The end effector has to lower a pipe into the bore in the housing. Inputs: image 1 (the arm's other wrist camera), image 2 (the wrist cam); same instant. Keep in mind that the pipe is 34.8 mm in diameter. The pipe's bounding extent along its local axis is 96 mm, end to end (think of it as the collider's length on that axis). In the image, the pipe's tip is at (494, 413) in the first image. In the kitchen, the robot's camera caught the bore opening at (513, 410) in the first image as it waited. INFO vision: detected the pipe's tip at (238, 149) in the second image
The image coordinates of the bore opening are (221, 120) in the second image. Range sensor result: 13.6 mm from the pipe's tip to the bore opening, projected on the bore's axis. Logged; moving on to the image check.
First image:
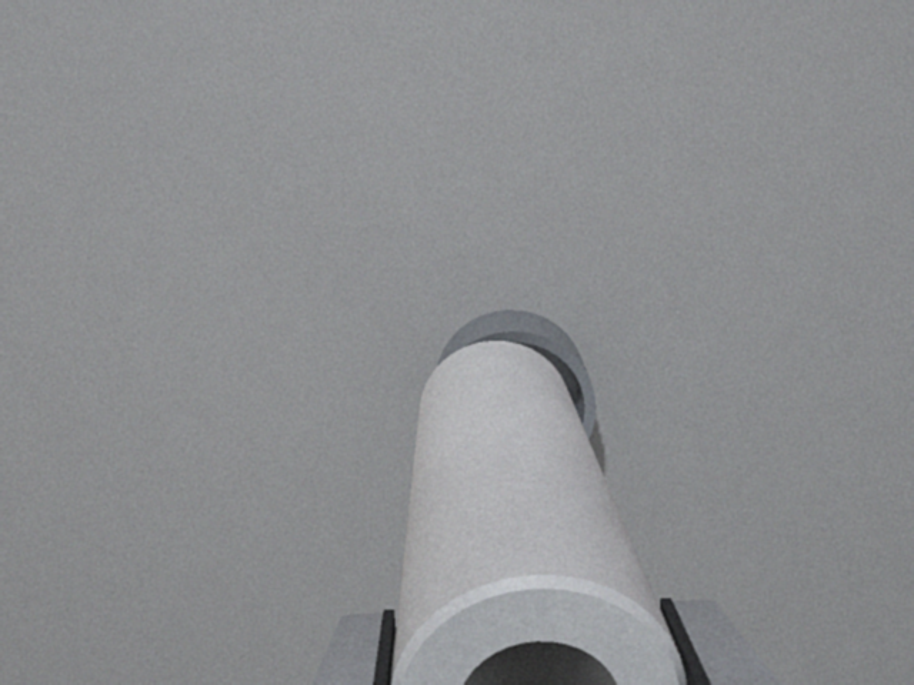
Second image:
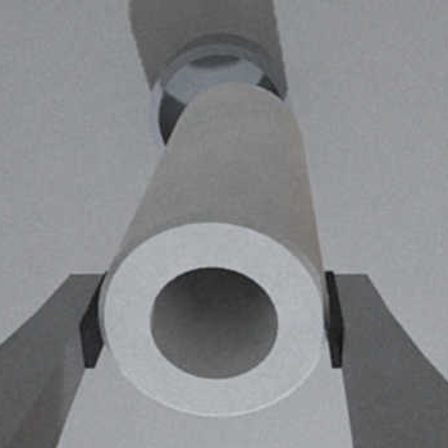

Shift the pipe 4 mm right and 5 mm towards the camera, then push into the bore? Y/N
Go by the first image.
No. That move goes the wrong way. Move the pipe 4 mm right and 5 mm away from the camera. Then guide it straight in.
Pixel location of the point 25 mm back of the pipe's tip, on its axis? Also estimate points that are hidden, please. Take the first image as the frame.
(501, 458)
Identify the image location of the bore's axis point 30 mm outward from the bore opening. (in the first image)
(519, 461)
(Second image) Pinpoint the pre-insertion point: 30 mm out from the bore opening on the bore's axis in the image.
(218, 149)
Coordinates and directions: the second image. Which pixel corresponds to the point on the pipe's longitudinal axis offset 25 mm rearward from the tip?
(234, 178)
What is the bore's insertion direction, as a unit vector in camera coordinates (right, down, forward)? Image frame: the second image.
[-0.03, -0.47, 0.88]
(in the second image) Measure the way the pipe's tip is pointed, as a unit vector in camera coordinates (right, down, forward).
[0.00, -0.47, 0.88]
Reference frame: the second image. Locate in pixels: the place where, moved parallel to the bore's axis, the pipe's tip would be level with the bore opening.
(238, 136)
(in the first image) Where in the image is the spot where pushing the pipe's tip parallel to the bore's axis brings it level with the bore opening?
(493, 393)
